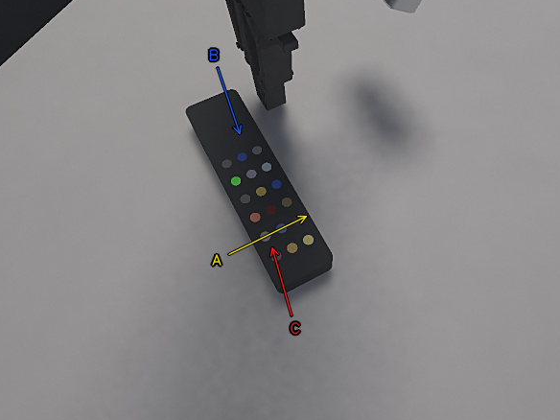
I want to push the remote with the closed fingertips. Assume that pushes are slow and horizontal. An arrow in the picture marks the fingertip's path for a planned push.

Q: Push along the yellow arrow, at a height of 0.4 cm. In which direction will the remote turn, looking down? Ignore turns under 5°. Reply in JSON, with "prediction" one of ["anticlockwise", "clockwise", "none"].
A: {"prediction": "anticlockwise"}

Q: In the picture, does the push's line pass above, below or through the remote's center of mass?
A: Below it

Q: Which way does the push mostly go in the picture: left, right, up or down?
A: right
